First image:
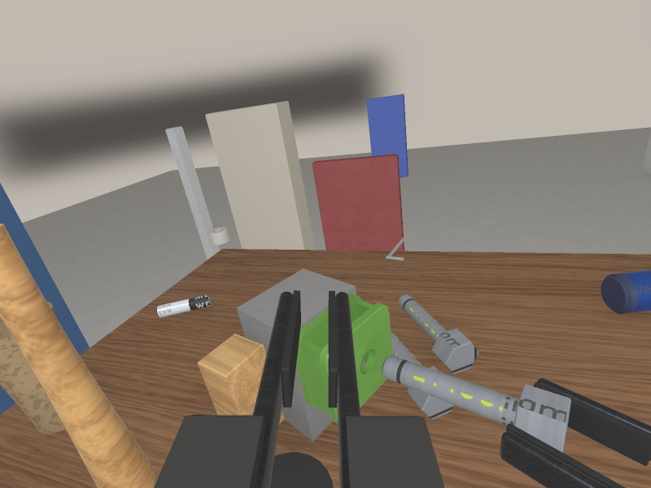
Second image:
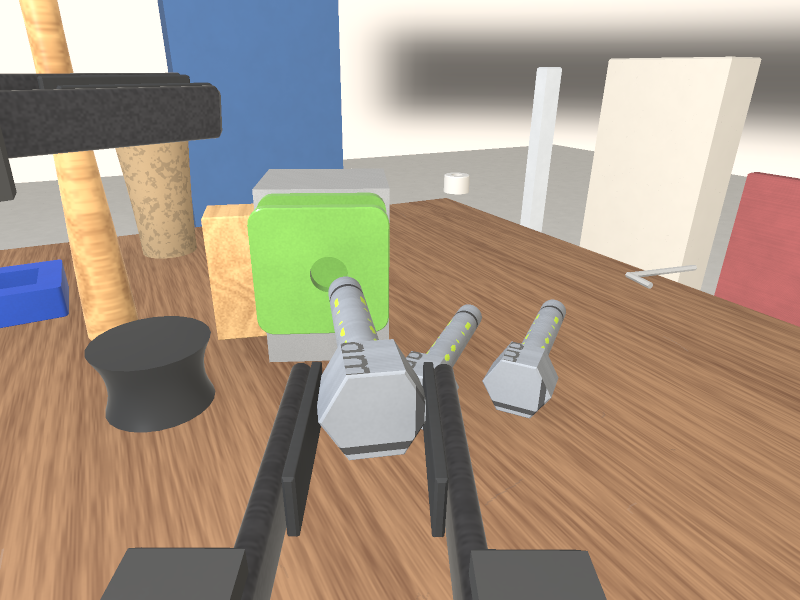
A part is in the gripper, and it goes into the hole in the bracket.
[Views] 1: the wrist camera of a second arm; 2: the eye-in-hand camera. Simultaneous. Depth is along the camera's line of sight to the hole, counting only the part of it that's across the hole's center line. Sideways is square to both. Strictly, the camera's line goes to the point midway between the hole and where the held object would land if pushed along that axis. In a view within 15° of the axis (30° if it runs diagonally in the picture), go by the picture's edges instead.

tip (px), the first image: (386, 365)
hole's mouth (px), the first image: (368, 361)
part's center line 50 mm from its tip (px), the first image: (505, 409)
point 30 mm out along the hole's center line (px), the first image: (427, 391)
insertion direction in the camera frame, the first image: [-0.72, -0.19, 0.67]
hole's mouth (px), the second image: (329, 274)
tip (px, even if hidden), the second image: (344, 291)
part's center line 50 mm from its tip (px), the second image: (364, 370)
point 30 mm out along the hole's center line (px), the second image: (324, 314)
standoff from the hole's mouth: 6.4 mm
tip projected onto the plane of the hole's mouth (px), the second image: (345, 283)
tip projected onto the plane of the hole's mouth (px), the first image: (375, 360)
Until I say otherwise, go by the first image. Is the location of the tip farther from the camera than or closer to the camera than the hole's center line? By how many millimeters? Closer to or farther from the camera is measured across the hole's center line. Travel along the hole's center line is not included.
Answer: farther, 5.6 mm
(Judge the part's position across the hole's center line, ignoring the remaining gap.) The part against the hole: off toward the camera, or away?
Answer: away
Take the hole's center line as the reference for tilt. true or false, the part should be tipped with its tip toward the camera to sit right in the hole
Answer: false
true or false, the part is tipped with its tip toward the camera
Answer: true
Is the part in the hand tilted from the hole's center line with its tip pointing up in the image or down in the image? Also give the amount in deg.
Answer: down, 6 deg
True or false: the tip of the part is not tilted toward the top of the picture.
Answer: True
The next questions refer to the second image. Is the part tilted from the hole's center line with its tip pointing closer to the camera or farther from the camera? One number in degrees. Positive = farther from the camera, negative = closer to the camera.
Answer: +2
